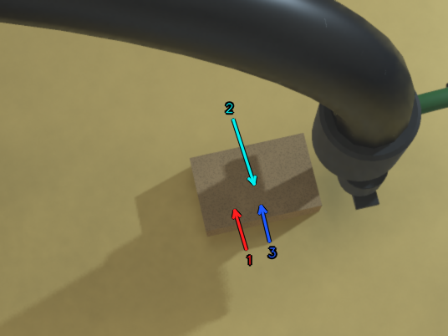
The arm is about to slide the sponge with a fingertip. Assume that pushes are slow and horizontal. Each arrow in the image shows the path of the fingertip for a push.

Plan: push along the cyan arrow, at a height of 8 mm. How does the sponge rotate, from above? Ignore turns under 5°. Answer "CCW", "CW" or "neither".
neither
